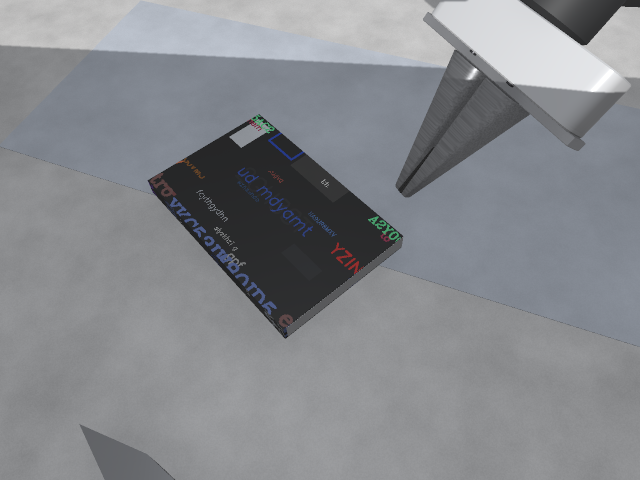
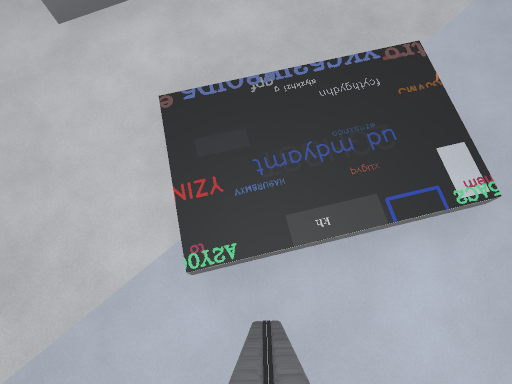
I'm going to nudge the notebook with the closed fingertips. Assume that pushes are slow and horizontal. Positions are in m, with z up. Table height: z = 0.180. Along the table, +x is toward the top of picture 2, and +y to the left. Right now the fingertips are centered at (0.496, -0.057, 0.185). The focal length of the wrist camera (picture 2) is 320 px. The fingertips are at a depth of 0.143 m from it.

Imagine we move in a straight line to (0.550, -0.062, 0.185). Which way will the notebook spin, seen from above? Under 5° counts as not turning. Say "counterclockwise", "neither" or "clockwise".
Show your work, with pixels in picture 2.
The push goes from (266, 324) to (276, 206).
In picture 2, it goes mostly up.
The center of mass is at (315, 148).
The push's line passes left of the center of mass.
Pushing up, left of the center of mass, turns it clockwise.
Answer: clockwise
